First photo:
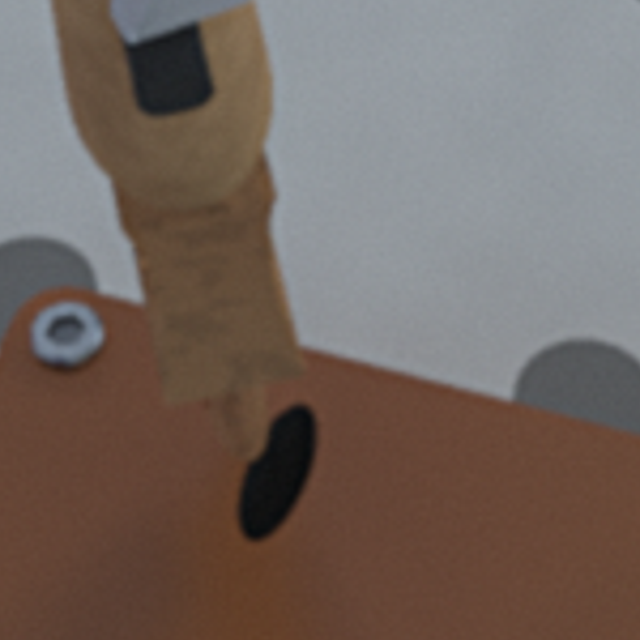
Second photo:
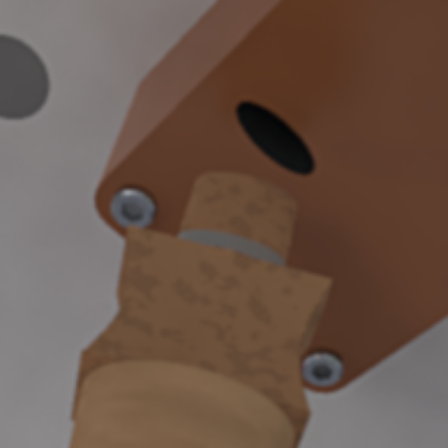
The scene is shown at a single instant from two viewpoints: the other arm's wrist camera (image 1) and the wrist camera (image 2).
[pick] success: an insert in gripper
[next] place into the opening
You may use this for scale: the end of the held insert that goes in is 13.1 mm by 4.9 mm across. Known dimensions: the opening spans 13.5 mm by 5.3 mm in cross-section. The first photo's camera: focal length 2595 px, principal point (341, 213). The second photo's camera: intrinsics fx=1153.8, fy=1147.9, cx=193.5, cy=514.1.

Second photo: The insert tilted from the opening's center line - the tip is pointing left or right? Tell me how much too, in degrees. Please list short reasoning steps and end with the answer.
Tip at (247, 192)
30 mm back along its center line: (206, 346)
If it were straight, that would be at (213, 338)
The difference has a component of 5.2 px left
At about 9.24 px/mm, that's 5.2 / 9.24 = 0.6 mm
Its tail end leans asin(0.6 / 30) = 1° that way, so its tip points right
Answer: 1° right

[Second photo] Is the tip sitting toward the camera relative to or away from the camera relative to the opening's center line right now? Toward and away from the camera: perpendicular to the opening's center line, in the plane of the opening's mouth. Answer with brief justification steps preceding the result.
The second photo: tip at (247, 192), opening at (276, 139)
The first photo: tip at (234, 395), opening at (278, 471)
Let g be the gap along the axis, d the offset away from the second photo's camera, and s the offset to the right in the second photo
s ≈ -2.1 mm
In the second photo it looks 6.9 mm out along the axis: 0.48 g + 0.88 d + 0.01 s = 6.9
In the first photo it looks 6.3 mm out along the axis: 0.49 g - 0.14 d - 0.86 s = 6.3
Solving: g = 9.9 mm, d = 2.5 mm
Answer: Away

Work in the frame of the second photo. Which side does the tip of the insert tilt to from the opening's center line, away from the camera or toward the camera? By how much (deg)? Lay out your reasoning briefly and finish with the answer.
If it were straight, the insert would be seen about 31° from end-on
It's seen about 34° from end-on
Its tail end leans 34 - 31 = 3° away from the camera, so its tip points toward the camera
Answer: 3° toward

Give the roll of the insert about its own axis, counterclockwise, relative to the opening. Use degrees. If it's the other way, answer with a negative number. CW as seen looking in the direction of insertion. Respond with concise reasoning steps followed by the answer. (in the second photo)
Across its tip, its midline runs from (200, 179) to (293, 204)
Matched to the opening, that would run from (211, 160) to (281, 222)
So it's rolled about 30° counterclockwise
Answer: 30
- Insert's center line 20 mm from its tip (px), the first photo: (205, 254)
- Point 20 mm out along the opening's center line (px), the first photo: (265, 343)
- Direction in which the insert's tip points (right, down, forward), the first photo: [0.08, 0.57, 0.82]
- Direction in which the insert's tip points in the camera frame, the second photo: [0.18, -0.74, 0.65]
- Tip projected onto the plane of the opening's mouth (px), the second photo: (256, 152)
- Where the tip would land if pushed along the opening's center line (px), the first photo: (242, 456)

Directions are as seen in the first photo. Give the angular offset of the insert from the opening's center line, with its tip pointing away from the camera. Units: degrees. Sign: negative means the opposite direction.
-1

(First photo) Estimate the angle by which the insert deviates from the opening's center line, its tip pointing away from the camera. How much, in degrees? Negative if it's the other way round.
-1
